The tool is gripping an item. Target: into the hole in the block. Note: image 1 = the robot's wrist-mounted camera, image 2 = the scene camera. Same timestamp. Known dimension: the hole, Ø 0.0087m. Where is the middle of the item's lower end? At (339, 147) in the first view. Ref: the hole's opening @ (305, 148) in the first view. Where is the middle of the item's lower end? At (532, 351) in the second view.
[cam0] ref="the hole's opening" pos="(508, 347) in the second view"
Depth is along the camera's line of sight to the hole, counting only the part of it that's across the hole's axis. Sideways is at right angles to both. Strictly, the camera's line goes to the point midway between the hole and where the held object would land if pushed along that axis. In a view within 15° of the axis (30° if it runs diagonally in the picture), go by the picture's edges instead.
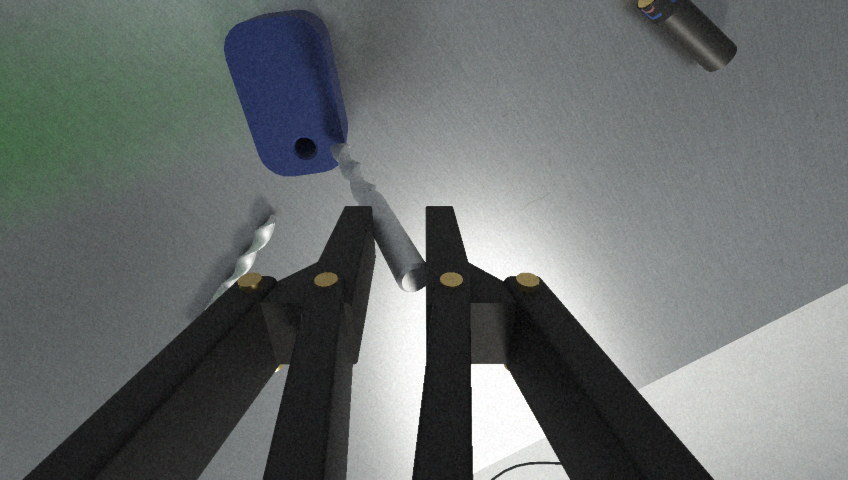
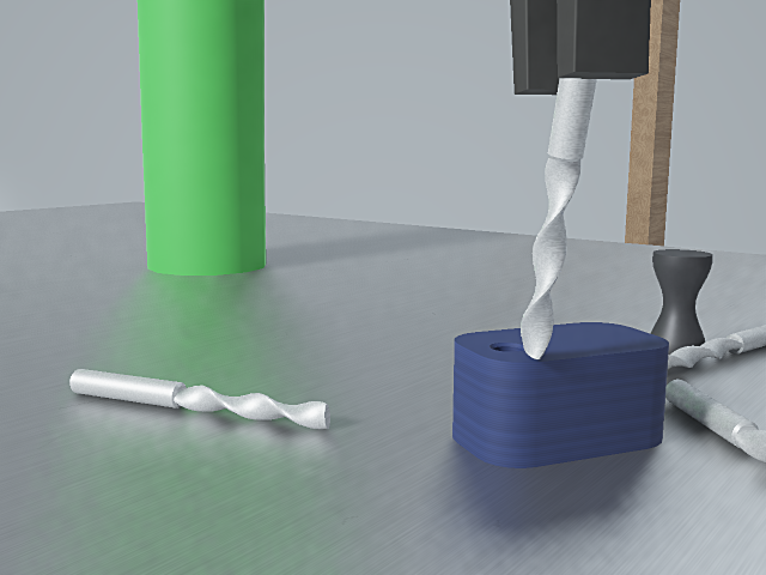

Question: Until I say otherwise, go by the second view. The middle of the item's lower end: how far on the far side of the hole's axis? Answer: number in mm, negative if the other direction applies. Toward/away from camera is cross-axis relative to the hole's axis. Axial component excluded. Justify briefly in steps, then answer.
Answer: The second view: leading end at (532, 351), hole at (508, 347)
The first view: leading end at (339, 147), hole at (305, 148)
Let g be the gap along the axis, d the offset away from the second view's camera, and s the offset to the right in the second view
s ≈ 6.6 mm
In the second view it looks -1.0 mm out along the axis: 0.97 g + 0.25 d = -1.0
In the first view it looks 12.8 mm across the axis (right is positive): -1.0 d - 0.02 s = 12.8
Solving: g = 2.3 mm, d = -12.9 mm
Final answer: -12.9

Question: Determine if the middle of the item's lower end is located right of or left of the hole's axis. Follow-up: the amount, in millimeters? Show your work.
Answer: Leading end at (532, 351), hole at (508, 347)
Gap along the axis ≈ 2.3 mm
Pushed straight in, it lands at (532, 360)
Its miss has a component of 24.4 px right
Scale that way ≈ 3.71 px/mm
Offset = 24.4 / 3.71 = 6.6 mm
Final answer: 6.6 mm right

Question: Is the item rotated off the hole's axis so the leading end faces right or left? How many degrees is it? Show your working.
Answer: Leading end at (532, 351)
50 mm back along its center line: (563, 168)
If it were straight, that would be at (539, 160)
The difference has a component of 22.5 px right
At about 4.11 px/mm, that's 22.5 / 4.11 = 5.5 mm
Its tail end leans asin(5.5 / 50) = 6° that way, so its leading end points left
Final answer: 6° left

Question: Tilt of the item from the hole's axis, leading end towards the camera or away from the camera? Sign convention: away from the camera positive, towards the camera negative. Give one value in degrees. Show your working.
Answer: If it were straight, the item would be seen about 76° from end-on
It's seen about 63° from end-on
Its tail end leans 76 - 63 = 13° towards the camera, so its leading end points away from the camera
Final answer: 13

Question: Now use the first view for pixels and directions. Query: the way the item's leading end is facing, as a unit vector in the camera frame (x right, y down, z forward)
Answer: [-0.34, -0.50, 0.80]

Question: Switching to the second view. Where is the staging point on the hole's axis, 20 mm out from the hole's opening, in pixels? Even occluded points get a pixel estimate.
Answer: (510, 277)

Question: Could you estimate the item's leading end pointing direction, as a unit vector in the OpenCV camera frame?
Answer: [-0.08, 0.91, 0.40]

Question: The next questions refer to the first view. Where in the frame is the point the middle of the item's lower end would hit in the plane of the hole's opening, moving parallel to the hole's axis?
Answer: (340, 145)
